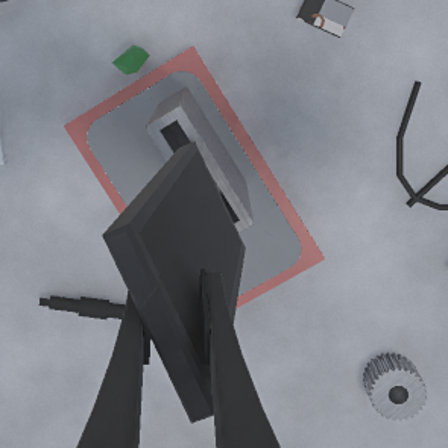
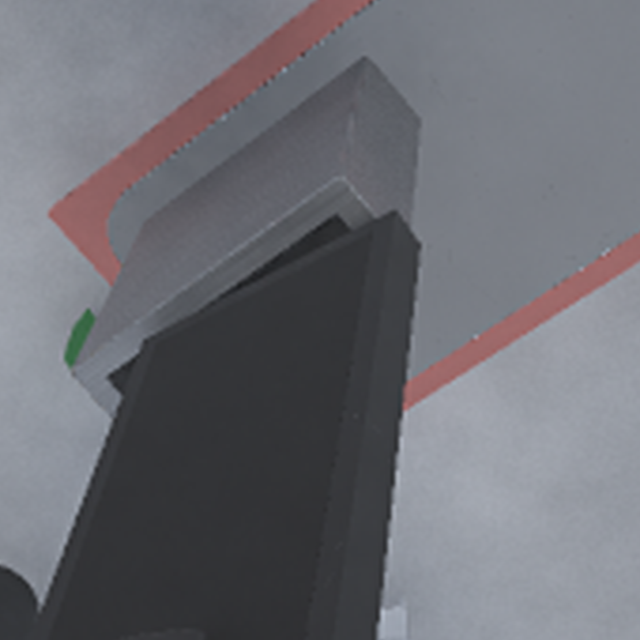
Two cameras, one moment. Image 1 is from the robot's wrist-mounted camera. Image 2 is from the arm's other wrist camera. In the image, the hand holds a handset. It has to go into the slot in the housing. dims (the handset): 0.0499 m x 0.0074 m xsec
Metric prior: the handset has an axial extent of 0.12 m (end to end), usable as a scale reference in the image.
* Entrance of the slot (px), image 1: (199, 175)
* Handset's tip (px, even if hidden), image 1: (212, 197)
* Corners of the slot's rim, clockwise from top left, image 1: (159, 130), (176, 119), (240, 220), (222, 230)
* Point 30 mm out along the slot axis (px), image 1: (198, 196)
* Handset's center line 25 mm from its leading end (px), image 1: (205, 213)
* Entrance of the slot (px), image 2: (233, 316)
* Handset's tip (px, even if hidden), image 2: (278, 290)
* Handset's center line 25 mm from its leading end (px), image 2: (255, 376)
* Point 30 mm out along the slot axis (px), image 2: (205, 405)
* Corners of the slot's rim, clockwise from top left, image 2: (104, 377), (336, 212), (370, 252), (137, 413)
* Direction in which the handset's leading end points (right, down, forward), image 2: [0.20, -0.48, 0.86]
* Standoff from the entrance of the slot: 2.5 mm
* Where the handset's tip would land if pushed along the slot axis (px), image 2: (279, 283)
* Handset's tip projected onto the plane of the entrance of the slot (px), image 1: (212, 195)
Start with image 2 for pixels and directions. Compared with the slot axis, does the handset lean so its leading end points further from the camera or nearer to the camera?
Nearer
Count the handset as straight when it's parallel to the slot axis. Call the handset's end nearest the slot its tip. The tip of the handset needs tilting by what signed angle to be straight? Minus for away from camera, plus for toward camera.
-6.3°
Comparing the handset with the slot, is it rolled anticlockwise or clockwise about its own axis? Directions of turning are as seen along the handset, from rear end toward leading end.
Clockwise
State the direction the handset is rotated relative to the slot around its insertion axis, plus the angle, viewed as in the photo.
clockwise, 5.9°
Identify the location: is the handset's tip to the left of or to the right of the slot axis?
Right
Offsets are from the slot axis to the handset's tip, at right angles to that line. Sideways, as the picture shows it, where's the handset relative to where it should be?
Too far right
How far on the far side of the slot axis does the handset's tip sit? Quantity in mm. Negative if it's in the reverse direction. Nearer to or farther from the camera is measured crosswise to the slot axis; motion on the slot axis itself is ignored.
-8.4
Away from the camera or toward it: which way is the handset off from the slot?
toward
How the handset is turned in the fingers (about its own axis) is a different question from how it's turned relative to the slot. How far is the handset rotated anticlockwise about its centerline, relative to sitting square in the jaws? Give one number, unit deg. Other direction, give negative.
+25.8
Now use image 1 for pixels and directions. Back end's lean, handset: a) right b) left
b
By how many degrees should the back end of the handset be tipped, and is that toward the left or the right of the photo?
6.1°, toward the right.
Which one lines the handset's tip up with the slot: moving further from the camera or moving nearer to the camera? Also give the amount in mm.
8.4 mm nearer
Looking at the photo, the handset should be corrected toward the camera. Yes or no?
Yes
